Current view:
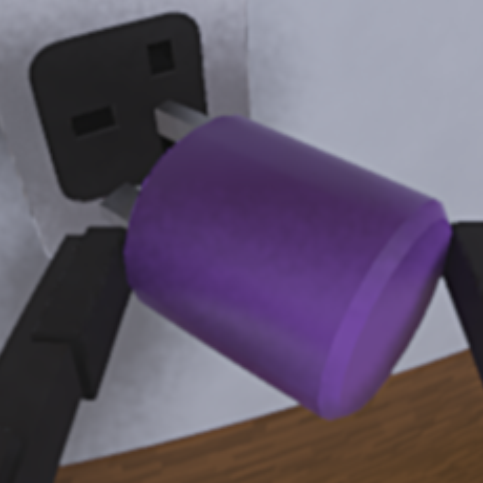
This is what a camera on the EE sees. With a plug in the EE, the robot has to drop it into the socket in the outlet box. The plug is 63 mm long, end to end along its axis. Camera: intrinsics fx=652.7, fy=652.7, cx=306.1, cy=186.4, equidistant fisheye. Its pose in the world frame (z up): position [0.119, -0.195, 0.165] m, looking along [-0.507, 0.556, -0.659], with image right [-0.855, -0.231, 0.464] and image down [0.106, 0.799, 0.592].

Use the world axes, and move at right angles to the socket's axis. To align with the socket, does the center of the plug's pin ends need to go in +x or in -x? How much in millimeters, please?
+x, 0.2 mm
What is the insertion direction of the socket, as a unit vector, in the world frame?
[0.00, 0.00, -1.00]
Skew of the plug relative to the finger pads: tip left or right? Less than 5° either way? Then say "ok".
Left
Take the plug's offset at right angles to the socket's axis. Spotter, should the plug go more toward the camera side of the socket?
Yes
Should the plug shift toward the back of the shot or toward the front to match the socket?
Toward the front
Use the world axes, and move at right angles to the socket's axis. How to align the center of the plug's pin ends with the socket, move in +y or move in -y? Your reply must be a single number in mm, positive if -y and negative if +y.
9.4
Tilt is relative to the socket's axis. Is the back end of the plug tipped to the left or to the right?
right
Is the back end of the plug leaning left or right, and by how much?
Right, 27°
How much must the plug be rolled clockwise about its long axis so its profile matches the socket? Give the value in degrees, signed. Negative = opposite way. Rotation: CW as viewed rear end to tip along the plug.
0
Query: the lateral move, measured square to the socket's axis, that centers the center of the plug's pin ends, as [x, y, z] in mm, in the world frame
[0.2, -9.4, 0.0]
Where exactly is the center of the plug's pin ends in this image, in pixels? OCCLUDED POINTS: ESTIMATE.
[138, 179]
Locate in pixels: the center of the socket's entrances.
[126, 113]
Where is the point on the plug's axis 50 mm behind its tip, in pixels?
[335, 285]
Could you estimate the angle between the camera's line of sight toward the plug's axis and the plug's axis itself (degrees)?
51°
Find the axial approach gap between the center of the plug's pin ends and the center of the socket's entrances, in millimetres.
12.0 mm
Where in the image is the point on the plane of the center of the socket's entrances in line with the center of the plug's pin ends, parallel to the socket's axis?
[123, 148]
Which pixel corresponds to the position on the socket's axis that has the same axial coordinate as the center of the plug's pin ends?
[141, 142]
